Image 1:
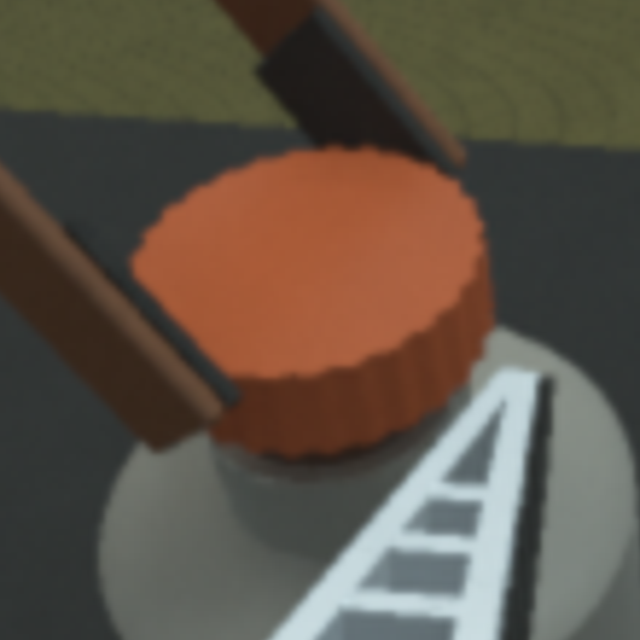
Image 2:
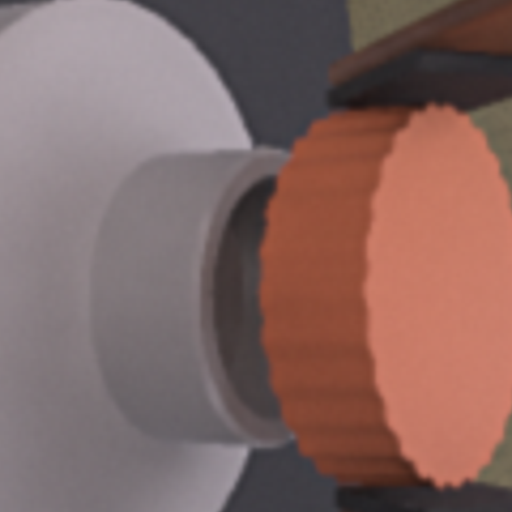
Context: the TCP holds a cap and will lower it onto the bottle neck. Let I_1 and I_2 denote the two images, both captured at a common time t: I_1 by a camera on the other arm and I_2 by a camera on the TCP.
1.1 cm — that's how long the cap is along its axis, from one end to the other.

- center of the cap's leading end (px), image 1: (322, 331)
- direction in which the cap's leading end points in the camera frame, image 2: [-0.87, 0.01, 0.49]
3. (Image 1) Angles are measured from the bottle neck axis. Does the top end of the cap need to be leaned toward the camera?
Yes
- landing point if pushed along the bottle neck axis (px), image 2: (284, 298)
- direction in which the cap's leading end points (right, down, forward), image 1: [0.12, 0.69, 0.72]
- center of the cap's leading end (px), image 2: (356, 298)
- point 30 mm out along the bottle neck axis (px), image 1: (273, 182)
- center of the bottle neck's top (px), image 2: (279, 297)
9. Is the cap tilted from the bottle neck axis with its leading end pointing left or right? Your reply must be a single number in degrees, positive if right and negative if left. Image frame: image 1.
-1
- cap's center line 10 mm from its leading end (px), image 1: (306, 263)
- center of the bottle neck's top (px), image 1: (330, 383)
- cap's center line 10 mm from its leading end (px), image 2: (442, 295)
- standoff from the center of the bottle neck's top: 9 mm
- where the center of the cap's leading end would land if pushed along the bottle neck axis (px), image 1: (337, 385)
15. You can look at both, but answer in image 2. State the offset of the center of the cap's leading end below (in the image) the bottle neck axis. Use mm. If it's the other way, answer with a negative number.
0
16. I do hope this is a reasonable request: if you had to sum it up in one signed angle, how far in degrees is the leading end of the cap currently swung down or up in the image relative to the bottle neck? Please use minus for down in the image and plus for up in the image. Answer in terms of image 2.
-2°
